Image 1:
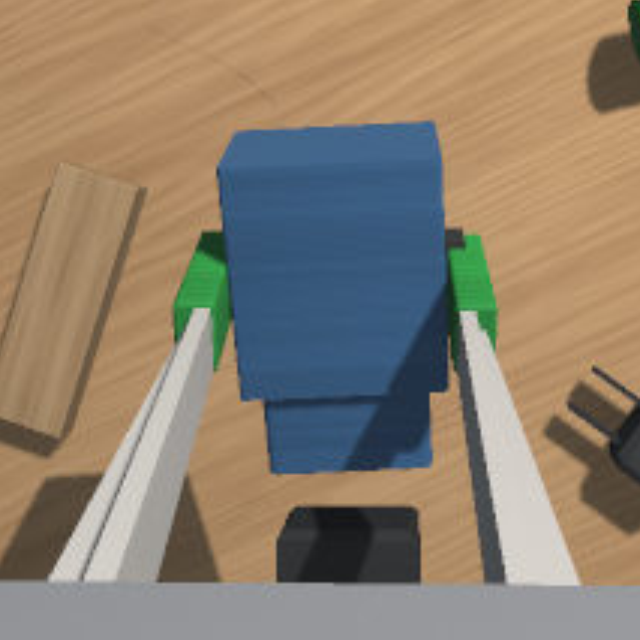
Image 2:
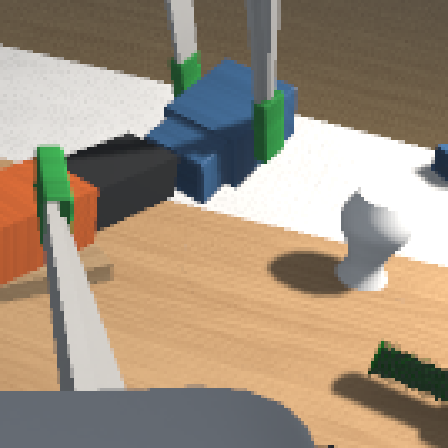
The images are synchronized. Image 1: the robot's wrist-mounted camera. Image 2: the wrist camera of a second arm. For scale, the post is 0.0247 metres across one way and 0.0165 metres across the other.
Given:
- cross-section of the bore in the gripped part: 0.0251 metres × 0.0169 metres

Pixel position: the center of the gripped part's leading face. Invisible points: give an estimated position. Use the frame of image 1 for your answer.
(352, 440)

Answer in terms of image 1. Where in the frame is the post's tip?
(350, 517)

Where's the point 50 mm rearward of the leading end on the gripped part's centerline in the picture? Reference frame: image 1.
(334, 186)

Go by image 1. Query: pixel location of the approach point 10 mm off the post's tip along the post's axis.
(349, 462)

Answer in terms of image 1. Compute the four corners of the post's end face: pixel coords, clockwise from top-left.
(296, 506), (410, 505), (408, 529), (285, 529)

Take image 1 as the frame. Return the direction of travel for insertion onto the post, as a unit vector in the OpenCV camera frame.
[0.02, 1.00, 0.01]

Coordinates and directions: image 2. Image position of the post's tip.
(154, 162)

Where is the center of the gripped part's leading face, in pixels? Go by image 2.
(173, 170)

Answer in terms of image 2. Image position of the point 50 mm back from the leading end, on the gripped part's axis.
(249, 104)

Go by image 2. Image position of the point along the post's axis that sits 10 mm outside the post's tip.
(171, 155)

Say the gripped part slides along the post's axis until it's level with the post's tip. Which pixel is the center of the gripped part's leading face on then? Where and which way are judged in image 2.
(152, 179)

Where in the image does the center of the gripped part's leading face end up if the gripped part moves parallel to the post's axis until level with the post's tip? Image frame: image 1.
(353, 505)

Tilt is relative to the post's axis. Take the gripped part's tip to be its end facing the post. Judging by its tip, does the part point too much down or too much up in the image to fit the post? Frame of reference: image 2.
down

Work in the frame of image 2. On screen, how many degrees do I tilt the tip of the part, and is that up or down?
14°, up

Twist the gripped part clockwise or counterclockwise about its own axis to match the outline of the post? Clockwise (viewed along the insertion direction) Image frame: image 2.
clockwise

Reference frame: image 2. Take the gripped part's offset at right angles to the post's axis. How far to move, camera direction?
4.5 mm toward the camera.

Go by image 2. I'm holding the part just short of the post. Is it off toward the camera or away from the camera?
It's off away from the camera.

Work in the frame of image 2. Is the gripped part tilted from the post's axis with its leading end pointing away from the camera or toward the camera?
away

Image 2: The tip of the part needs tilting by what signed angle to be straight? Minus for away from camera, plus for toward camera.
+11°

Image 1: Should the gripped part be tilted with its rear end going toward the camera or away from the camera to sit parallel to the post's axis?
away

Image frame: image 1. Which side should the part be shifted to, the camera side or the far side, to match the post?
The camera side, 7.0 mm.
